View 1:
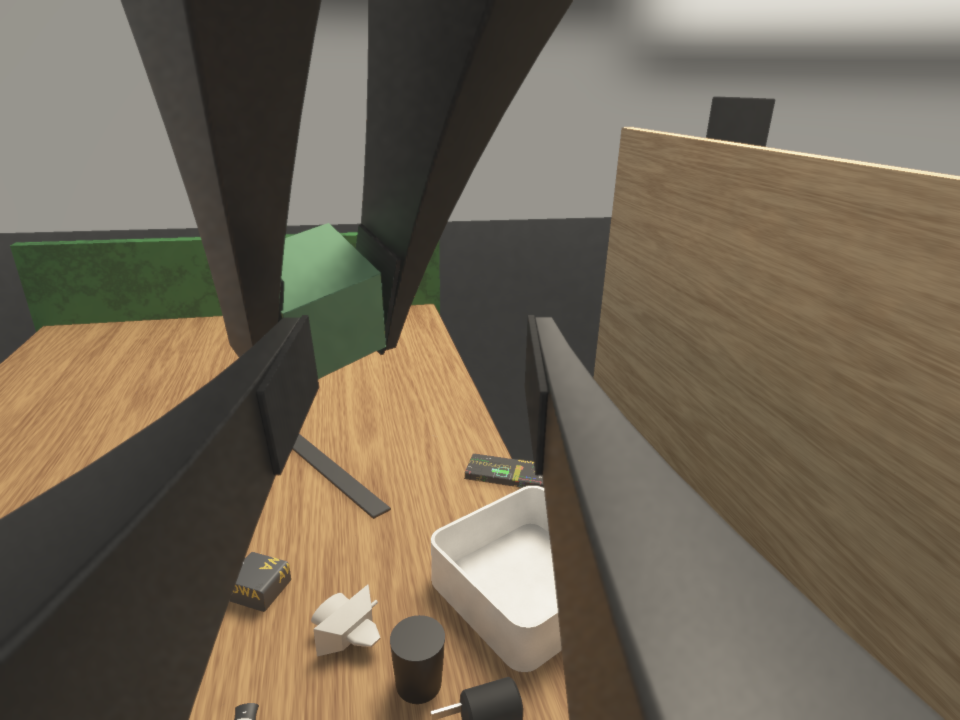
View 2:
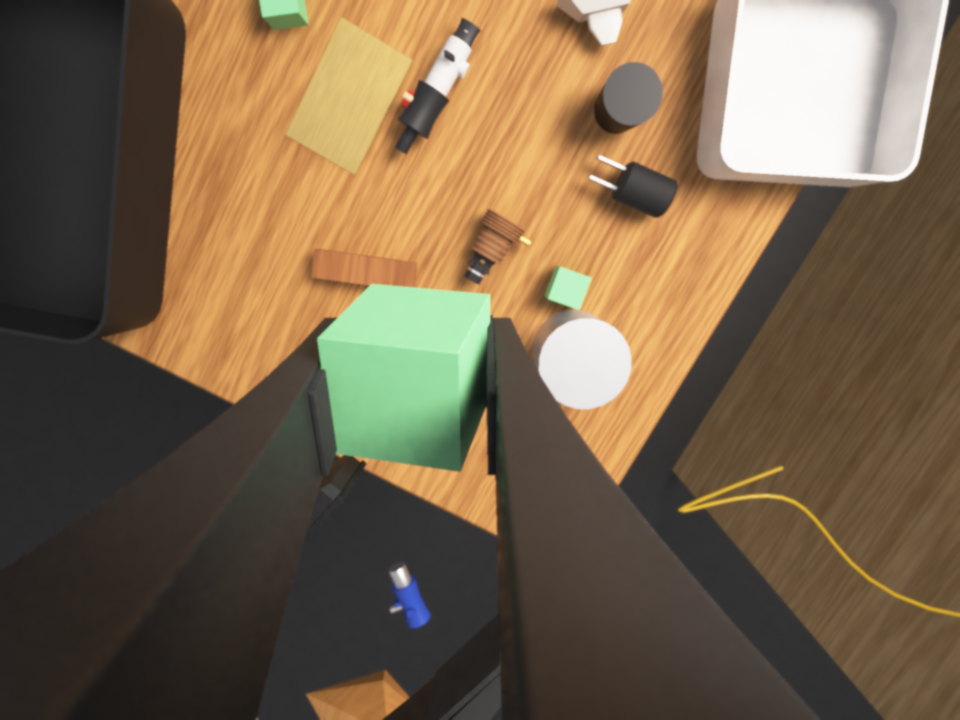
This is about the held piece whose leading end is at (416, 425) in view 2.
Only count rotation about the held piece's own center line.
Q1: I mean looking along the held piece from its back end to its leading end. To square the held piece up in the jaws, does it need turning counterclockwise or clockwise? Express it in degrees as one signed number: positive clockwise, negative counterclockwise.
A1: -13
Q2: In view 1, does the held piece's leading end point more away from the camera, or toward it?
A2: Toward
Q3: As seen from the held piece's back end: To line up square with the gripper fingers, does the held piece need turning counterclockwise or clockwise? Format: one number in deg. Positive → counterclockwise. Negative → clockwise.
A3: 13
